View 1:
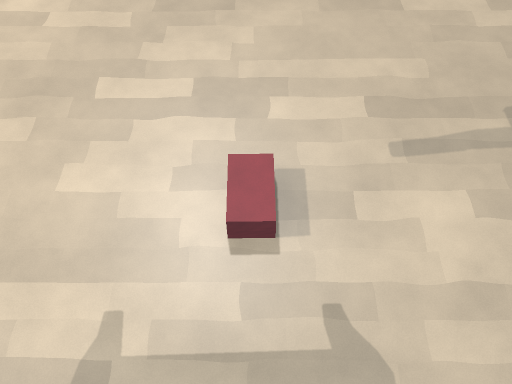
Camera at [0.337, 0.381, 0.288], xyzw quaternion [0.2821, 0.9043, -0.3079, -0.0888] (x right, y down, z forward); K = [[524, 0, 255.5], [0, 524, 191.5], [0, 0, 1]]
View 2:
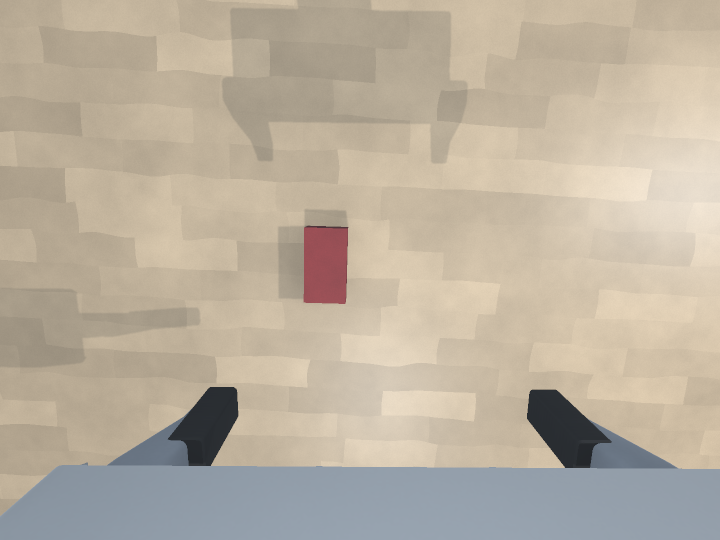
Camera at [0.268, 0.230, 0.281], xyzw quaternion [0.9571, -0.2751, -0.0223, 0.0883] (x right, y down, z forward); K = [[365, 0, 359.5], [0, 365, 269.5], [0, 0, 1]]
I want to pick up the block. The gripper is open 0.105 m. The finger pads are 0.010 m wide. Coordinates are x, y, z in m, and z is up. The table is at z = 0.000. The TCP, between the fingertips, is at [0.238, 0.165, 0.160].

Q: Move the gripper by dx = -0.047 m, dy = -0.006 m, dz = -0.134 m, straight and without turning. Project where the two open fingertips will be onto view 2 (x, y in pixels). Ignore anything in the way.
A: [249, 342] and [391, 343]

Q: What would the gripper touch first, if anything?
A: Nothing
